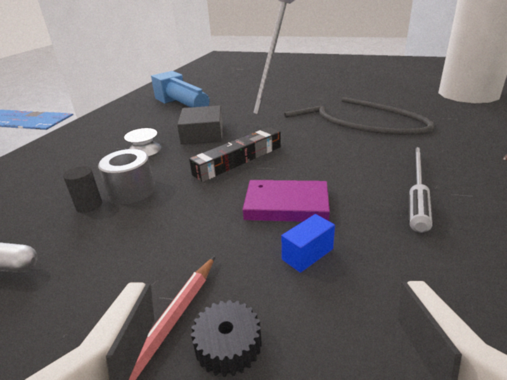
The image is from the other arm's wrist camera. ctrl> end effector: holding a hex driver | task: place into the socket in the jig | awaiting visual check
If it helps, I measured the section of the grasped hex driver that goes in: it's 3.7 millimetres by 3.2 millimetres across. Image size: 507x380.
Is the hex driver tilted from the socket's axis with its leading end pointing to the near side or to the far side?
Near side

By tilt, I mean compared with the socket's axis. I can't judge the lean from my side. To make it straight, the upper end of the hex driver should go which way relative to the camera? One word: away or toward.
toward

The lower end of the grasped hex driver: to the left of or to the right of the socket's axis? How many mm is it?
Left, 0.5 mm

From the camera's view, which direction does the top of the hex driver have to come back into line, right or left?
Left

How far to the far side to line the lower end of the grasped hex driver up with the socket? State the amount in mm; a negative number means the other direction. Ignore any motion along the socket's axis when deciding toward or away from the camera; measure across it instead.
-0.5

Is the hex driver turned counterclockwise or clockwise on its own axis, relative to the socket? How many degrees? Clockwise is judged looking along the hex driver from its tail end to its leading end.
Hard to tell from this view: probably between 37° clockwise and 50° counterclockwise. I'd look again from closer, or from another side.
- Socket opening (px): (260, 186)
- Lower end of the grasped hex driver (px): (256, 113)
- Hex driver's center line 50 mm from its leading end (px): (275, 38)
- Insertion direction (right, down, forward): [0.06, 0.84, 0.54]
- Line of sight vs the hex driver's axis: 75°
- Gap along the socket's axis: 59.9 mm
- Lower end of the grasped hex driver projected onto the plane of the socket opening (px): (260, 186)
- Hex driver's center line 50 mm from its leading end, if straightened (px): (251, 36)
